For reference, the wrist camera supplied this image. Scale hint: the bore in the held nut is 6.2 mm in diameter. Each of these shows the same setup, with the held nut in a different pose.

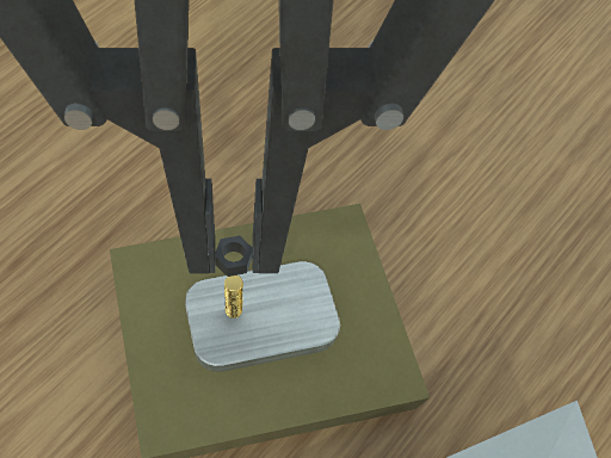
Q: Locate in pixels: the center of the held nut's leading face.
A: [233, 261]

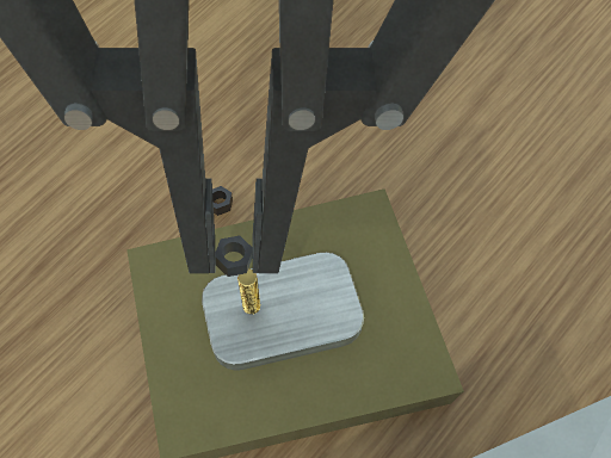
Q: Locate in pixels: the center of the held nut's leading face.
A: [233, 261]

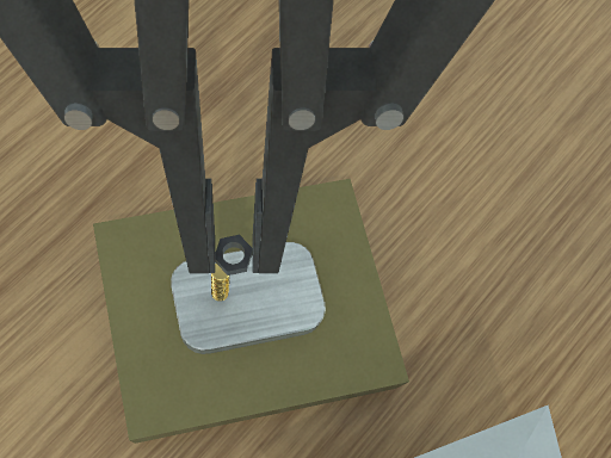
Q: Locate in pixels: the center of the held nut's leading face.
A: [233, 257]

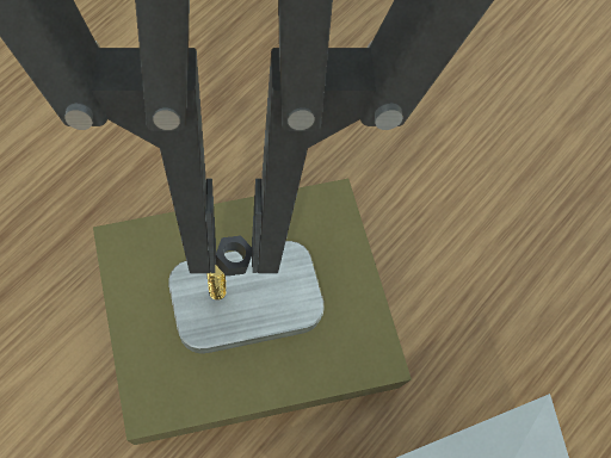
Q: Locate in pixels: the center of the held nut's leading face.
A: [232, 260]

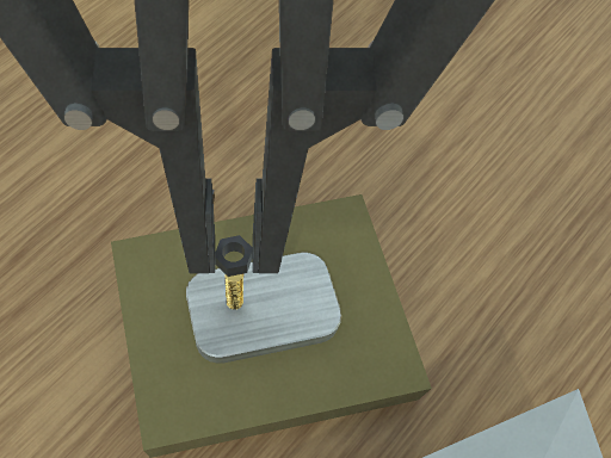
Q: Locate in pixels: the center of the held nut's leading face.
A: [234, 260]

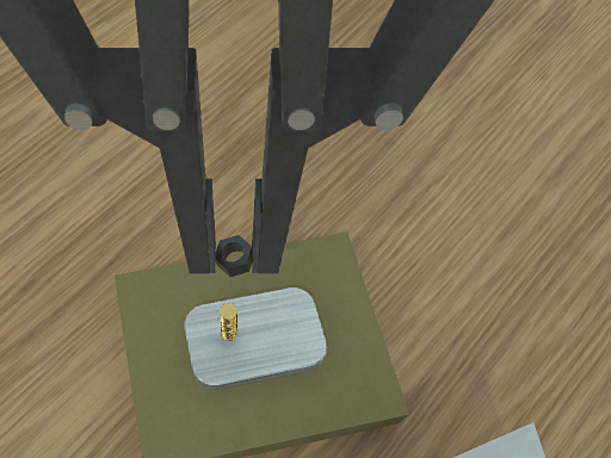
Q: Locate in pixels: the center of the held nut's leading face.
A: [236, 260]

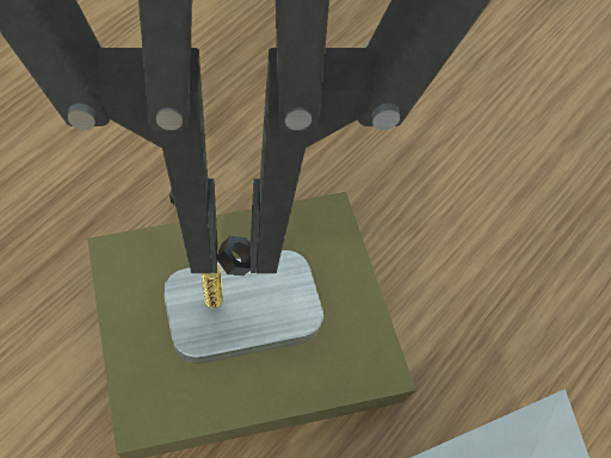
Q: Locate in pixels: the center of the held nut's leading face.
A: [231, 260]

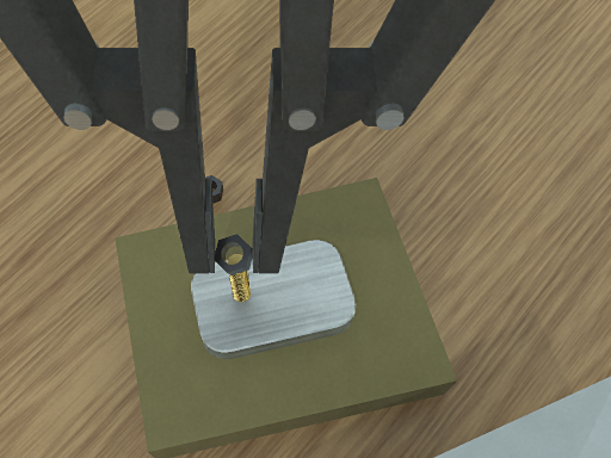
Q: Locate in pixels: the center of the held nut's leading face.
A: [236, 256]
